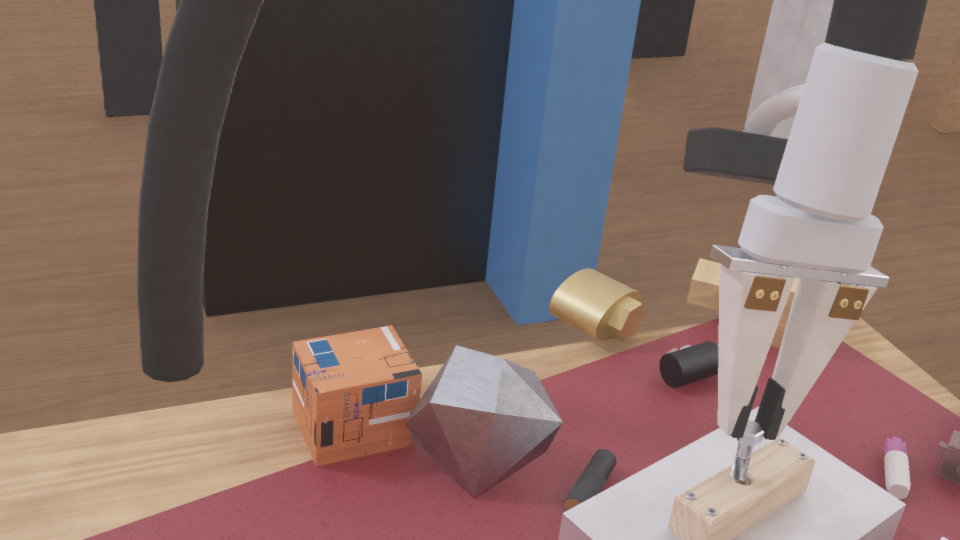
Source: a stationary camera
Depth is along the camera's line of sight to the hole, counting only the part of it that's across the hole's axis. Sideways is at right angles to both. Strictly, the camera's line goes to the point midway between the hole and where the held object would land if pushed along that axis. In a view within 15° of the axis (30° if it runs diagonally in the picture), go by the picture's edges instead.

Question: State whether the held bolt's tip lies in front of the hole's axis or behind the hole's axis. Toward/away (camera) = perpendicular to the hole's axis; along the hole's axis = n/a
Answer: in front

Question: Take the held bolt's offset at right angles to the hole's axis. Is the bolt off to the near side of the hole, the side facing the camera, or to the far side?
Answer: near

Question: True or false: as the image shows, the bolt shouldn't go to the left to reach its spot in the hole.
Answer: True

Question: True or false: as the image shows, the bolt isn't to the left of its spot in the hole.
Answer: False

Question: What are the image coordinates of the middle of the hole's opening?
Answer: (743, 477)

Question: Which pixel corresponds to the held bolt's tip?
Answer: (737, 476)

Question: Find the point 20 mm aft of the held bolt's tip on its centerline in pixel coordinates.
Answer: (745, 447)

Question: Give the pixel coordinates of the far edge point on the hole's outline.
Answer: (744, 472)

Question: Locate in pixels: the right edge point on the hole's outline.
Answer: (751, 480)

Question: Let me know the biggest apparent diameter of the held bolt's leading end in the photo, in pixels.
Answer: 15

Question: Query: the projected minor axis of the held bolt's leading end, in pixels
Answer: 9

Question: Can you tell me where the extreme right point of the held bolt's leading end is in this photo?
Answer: (745, 478)

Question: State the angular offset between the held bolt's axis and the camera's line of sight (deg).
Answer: 51

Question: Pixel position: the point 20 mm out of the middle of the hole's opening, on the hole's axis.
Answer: (751, 448)

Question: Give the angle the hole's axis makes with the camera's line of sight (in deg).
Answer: 51

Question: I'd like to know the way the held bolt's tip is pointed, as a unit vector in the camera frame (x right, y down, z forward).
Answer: [-0.07, 0.86, 0.51]

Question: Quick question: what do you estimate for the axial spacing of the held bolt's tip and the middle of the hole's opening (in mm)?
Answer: 1.7

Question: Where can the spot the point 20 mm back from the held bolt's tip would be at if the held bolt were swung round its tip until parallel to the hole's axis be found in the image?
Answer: (745, 447)
